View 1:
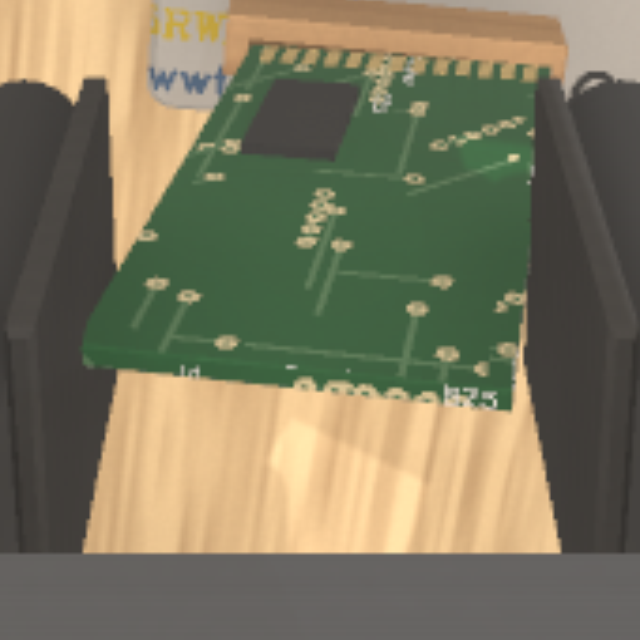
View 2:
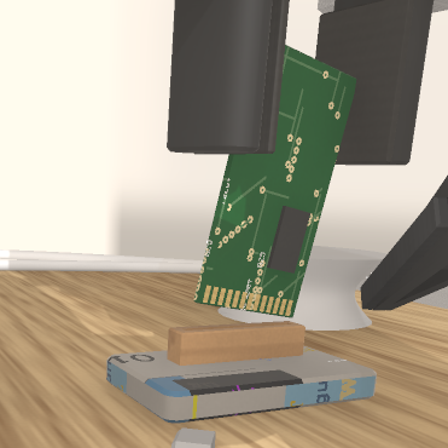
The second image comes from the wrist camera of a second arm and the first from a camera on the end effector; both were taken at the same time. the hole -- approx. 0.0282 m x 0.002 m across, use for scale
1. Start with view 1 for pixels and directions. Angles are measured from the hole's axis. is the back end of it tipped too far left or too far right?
left

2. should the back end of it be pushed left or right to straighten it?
right

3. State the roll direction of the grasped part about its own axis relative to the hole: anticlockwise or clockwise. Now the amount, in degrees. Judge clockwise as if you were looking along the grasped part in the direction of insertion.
6° anticlockwise

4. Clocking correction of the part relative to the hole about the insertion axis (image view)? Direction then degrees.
CW 6 deg

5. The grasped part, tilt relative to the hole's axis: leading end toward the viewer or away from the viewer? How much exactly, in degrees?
5° away

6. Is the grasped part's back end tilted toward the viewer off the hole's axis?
Yes

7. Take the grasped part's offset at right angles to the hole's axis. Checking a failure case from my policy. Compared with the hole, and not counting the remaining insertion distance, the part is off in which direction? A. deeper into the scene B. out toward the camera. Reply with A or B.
B

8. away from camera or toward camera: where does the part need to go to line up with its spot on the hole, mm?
away from camera, 2 mm
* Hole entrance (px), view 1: (395, 62)
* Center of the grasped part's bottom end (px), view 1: (399, 62)
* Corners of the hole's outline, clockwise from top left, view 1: (248, 39), (543, 66), (540, 85), (246, 58)
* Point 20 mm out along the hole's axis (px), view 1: (405, 167)
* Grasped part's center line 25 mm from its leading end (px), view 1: (357, 182)
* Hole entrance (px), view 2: (239, 326)
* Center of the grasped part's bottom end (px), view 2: (245, 310)
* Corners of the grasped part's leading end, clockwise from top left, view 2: (193, 301), (287, 316), (292, 318), (197, 303)
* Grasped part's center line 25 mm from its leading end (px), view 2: (275, 195)
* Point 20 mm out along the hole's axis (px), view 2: (246, 234)
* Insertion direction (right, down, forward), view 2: [-0.04, 0.97, 0.25]
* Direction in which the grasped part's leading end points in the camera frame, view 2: [-0.22, 0.95, 0.21]
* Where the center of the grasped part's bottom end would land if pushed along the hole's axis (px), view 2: (244, 328)
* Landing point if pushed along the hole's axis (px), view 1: (397, 44)
